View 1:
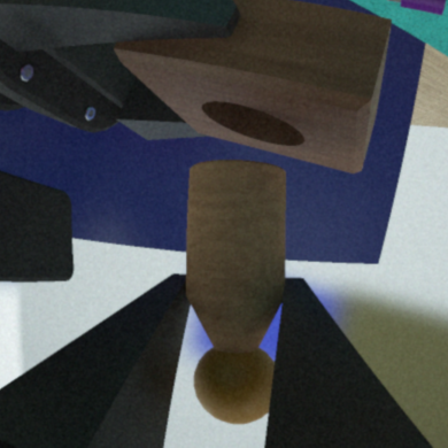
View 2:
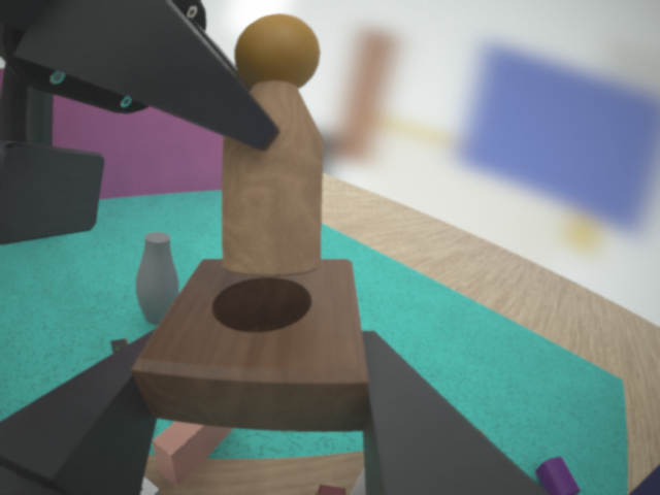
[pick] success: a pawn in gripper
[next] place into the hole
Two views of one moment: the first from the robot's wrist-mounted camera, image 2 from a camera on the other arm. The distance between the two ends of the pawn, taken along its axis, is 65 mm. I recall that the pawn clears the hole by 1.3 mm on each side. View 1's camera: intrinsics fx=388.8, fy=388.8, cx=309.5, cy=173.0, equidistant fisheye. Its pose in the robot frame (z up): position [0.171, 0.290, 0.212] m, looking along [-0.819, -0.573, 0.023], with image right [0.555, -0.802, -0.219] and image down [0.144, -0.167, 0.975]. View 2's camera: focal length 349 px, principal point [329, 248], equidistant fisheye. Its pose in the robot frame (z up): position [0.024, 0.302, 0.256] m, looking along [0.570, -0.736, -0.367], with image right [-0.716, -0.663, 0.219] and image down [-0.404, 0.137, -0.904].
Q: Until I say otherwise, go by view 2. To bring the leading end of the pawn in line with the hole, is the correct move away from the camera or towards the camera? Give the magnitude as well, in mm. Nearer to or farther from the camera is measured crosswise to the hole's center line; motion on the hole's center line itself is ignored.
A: Away, 2 mm
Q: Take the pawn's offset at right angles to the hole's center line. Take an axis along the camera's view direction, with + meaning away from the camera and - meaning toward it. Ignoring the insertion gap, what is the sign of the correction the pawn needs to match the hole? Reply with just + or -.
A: +
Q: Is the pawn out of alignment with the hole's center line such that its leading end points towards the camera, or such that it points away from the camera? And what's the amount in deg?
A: Towards, 16 degrees
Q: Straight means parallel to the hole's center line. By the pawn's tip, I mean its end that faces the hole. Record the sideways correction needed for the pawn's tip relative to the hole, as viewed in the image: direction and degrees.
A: Right, 5°
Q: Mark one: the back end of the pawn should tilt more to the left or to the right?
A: left
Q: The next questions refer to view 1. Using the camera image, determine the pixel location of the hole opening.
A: [252, 125]
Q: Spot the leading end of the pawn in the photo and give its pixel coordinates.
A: [237, 170]
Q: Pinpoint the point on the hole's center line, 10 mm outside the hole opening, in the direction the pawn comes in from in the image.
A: [239, 163]
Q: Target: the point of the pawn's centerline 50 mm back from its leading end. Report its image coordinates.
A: [236, 368]
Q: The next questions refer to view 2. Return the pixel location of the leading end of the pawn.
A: [271, 266]
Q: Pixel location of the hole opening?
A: [261, 301]
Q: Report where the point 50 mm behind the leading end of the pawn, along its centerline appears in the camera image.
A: [276, 67]
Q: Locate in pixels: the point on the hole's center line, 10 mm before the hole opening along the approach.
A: [257, 268]
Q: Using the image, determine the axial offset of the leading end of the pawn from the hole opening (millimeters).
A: 11 mm
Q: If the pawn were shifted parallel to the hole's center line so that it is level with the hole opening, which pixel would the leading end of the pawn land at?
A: [274, 304]
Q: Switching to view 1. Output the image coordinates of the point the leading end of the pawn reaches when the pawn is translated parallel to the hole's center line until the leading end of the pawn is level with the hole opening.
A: [251, 129]
